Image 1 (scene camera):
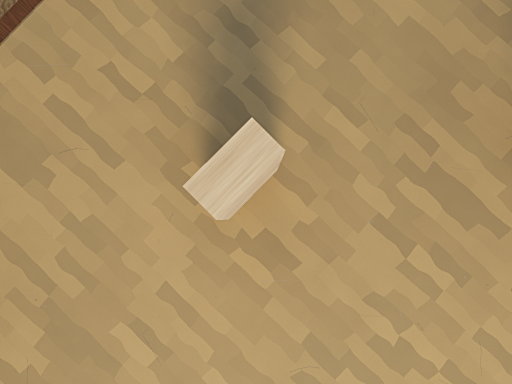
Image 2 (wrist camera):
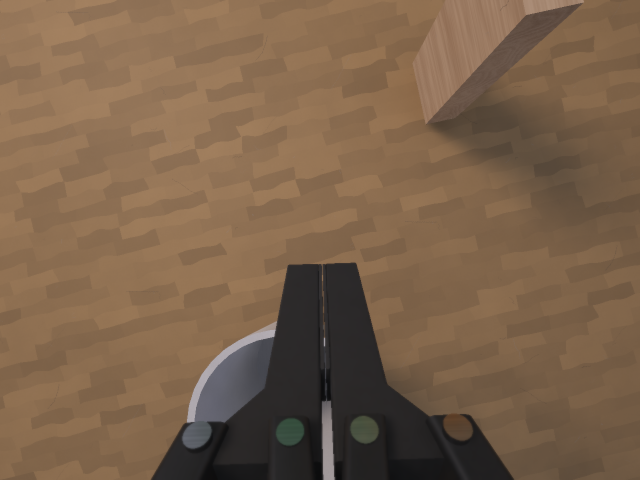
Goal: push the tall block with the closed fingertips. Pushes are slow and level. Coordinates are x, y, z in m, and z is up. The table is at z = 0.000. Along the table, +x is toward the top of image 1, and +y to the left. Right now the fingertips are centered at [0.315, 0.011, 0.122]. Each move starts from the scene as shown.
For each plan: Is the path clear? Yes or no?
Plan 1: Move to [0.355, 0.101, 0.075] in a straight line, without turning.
Yes
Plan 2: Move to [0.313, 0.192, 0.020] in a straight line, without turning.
No
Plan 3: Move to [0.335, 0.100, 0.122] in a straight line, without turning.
Yes
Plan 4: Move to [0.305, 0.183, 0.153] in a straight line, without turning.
Yes
